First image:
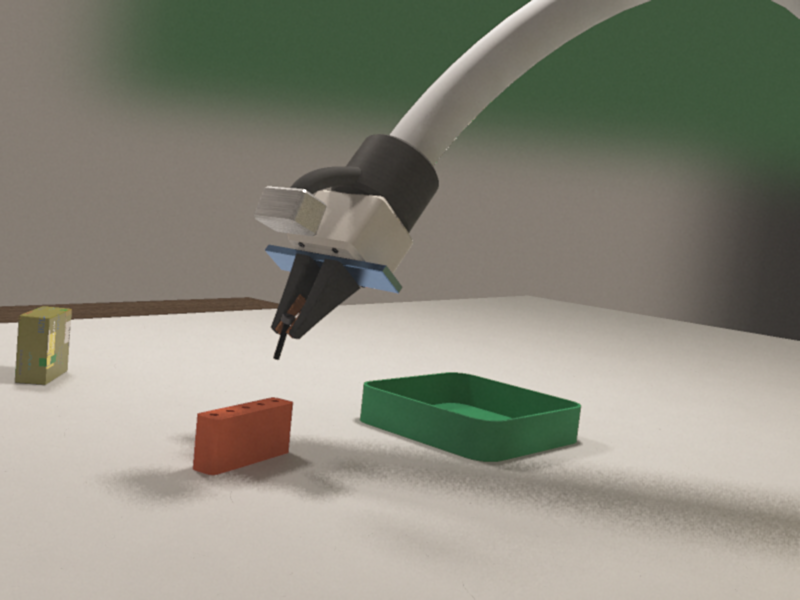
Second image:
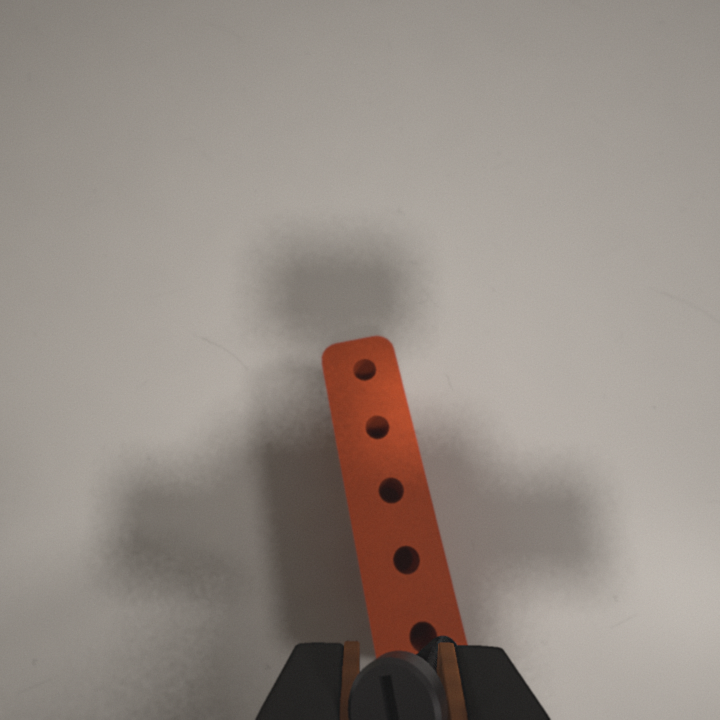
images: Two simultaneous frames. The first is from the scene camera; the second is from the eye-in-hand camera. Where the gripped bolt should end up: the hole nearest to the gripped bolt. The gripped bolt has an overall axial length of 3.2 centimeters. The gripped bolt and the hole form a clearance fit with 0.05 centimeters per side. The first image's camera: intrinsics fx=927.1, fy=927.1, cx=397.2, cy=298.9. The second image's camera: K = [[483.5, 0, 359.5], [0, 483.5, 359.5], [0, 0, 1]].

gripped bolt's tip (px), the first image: (276, 358)
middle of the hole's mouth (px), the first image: (275, 401)
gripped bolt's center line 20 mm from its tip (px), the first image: (284, 332)
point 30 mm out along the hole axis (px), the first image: (279, 358)
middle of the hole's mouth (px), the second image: (423, 637)
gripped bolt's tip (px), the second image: (444, 652)
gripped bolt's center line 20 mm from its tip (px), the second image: (418, 683)
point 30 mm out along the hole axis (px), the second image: (443, 670)
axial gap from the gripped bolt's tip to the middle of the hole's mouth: 29.7 mm
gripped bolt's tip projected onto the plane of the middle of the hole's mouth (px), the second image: (424, 625)
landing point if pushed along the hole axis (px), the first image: (272, 401)
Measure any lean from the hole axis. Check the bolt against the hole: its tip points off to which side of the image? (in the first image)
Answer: Left
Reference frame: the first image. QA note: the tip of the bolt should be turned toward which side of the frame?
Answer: Right
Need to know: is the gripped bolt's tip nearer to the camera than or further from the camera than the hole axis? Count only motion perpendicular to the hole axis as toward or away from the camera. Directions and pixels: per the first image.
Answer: nearer
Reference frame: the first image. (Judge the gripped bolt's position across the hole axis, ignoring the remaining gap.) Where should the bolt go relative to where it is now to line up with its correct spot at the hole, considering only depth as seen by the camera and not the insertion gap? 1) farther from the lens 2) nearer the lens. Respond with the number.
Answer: 1
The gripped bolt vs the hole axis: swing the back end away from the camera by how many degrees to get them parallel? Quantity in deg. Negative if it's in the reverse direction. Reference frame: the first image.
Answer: 13
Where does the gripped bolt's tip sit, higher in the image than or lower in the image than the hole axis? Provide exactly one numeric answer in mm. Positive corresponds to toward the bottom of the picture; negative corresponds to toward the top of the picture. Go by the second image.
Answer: -2.3
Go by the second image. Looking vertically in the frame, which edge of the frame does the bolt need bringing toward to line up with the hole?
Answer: The bottom edge
